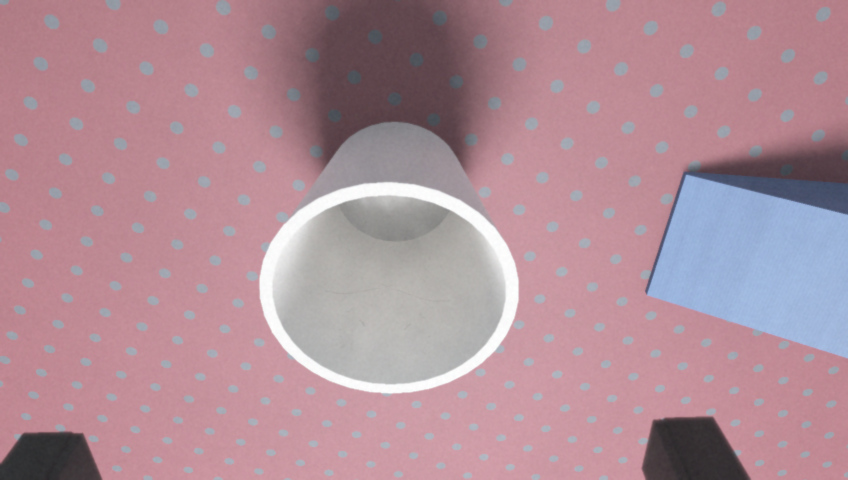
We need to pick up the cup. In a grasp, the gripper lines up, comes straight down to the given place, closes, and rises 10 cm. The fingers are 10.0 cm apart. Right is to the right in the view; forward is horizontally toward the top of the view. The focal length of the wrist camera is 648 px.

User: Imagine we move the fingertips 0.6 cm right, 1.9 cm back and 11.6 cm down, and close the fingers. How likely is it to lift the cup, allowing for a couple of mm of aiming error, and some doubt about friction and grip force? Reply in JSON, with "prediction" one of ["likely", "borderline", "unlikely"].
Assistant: {"prediction": "likely"}

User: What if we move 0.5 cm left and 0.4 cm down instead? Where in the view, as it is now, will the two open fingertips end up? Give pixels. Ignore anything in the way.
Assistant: [76, 437] and [610, 424]

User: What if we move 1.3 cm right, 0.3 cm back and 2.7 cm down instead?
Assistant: [211, 366] and [666, 355]

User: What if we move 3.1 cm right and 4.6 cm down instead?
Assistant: [303, 301] and [715, 292]
